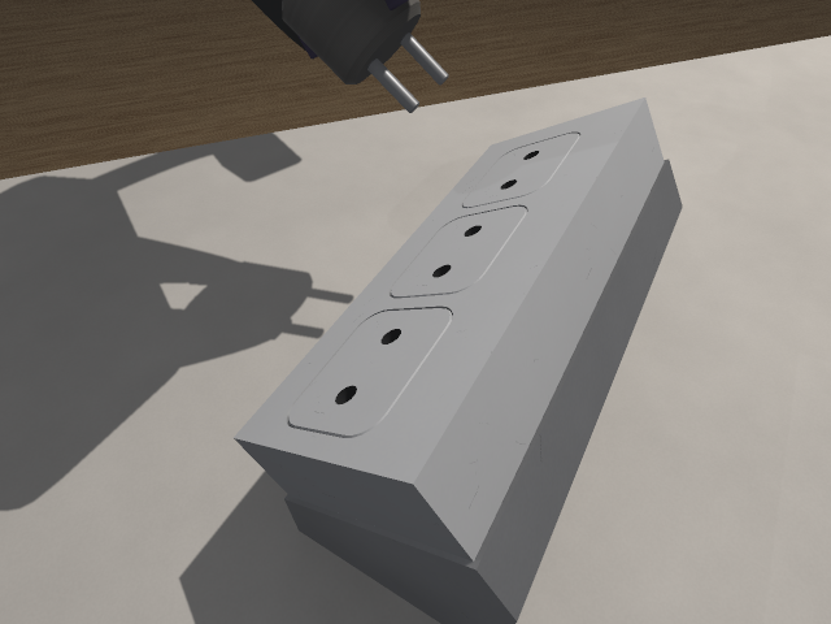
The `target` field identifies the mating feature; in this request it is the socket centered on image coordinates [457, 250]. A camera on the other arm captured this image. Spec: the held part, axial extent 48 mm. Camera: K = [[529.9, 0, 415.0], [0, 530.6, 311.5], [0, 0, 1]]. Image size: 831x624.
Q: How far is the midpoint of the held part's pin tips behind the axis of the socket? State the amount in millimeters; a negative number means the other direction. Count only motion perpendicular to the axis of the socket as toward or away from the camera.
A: 42.7

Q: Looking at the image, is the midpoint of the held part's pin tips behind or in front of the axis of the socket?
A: Behind

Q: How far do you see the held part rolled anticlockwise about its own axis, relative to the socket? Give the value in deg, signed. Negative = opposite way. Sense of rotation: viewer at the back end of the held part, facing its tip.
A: -2

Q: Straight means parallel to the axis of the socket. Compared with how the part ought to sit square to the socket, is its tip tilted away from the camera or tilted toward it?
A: Toward it

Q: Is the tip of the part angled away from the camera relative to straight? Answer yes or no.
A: no

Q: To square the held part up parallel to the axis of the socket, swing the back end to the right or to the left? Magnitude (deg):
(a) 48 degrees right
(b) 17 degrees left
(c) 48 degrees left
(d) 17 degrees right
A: d

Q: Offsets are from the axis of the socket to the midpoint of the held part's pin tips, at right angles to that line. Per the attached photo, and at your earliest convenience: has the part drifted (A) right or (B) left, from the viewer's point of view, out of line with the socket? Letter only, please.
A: A

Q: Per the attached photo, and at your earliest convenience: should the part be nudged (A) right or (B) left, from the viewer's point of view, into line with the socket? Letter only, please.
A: B
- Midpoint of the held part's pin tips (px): [430, 94]
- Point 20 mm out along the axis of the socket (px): [424, 188]
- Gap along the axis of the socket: 33.2 mm
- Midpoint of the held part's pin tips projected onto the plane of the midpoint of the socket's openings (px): [474, 185]
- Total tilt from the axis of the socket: 21 degrees
